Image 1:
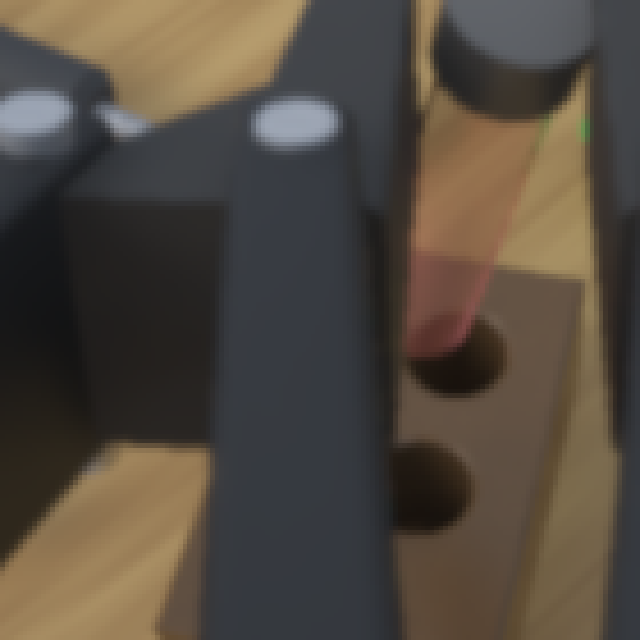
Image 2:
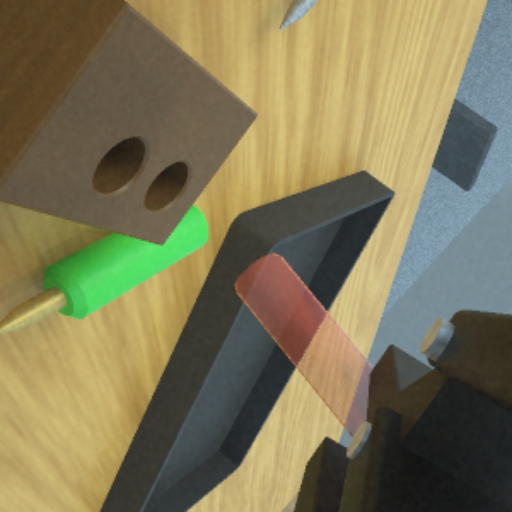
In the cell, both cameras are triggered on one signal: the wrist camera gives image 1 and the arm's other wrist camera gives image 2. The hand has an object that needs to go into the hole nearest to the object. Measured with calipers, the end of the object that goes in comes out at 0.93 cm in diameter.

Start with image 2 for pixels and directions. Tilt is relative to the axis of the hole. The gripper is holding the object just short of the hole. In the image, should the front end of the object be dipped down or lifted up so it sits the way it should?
down
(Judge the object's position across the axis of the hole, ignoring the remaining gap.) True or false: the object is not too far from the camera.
False
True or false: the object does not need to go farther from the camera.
True
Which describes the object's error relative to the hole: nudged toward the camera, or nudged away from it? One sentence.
It's nudged away from the camera.
